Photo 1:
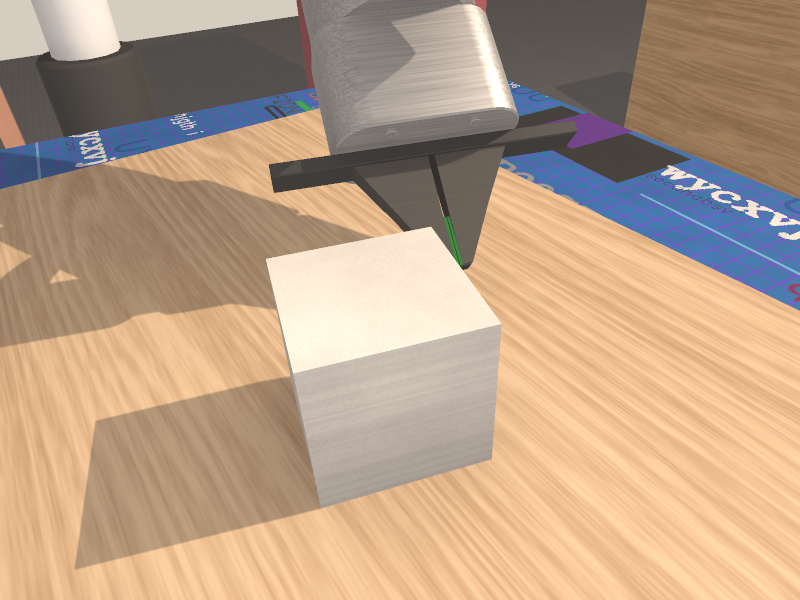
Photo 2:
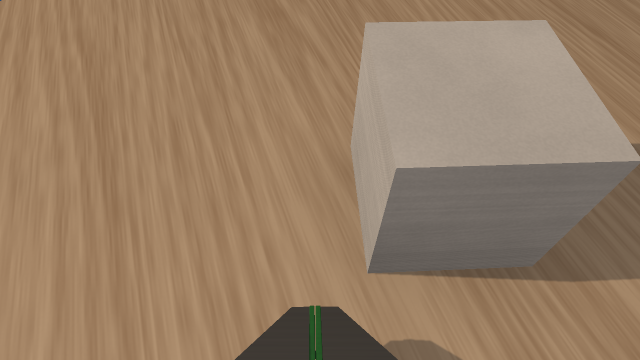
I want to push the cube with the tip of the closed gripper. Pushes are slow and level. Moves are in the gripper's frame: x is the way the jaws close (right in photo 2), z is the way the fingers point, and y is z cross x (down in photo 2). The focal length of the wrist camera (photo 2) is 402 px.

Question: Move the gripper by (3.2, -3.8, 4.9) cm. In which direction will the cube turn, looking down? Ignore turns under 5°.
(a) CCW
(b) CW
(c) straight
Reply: b
